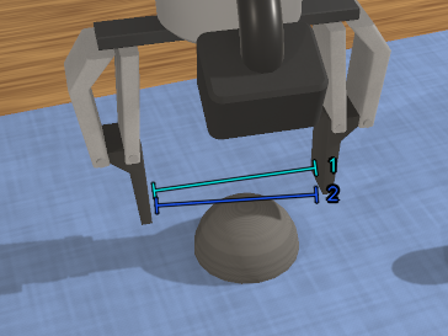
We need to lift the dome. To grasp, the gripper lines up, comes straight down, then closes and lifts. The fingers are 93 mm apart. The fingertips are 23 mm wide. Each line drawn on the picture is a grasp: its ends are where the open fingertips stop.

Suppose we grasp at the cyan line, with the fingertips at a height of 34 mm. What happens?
The fingers miss it, and close on air.
